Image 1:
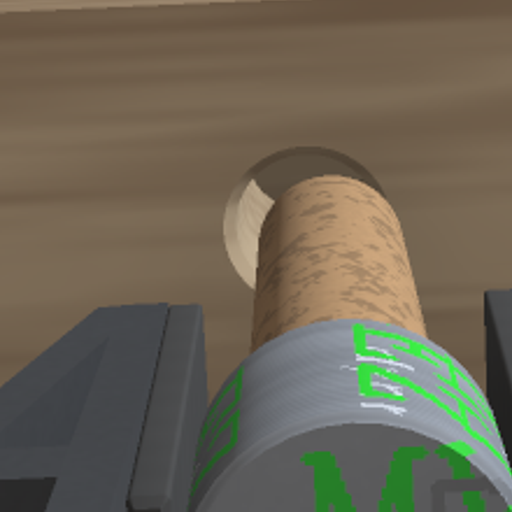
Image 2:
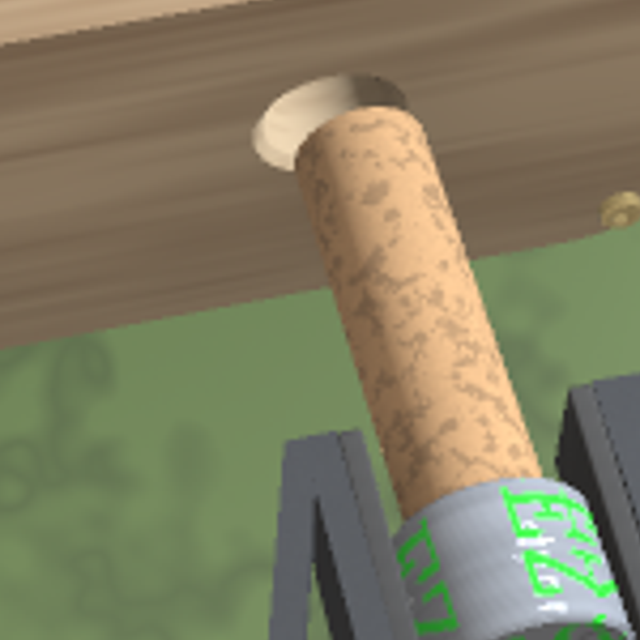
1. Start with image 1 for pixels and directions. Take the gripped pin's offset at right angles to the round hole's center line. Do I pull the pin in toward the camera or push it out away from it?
Pull it in toward the camera, 0.7 mm.

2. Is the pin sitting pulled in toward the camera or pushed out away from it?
Pushed out away from the camera, 0.7 mm.

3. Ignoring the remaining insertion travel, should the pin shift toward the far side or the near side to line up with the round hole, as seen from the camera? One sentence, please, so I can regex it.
It should shift toward the near side.

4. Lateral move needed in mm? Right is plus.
-2.2 mm

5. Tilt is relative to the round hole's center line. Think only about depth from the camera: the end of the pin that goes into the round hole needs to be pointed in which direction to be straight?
Toward the camera

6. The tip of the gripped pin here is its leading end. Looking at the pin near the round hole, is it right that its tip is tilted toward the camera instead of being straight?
No
